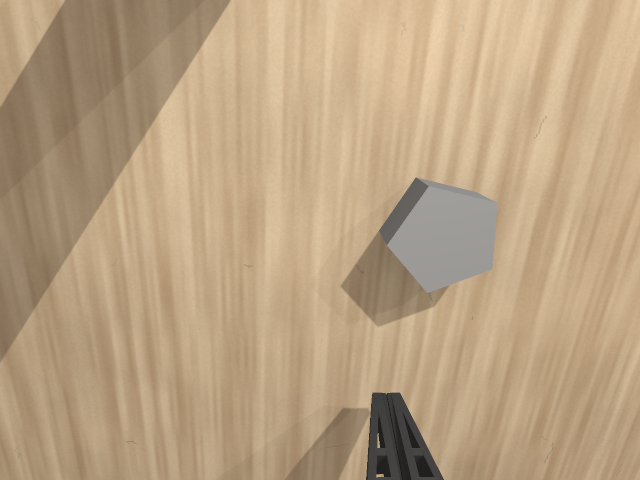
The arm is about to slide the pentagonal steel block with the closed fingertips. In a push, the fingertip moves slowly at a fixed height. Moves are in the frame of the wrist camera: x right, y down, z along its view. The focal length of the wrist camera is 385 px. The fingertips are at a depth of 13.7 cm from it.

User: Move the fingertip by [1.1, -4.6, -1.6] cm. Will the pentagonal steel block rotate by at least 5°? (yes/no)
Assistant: no
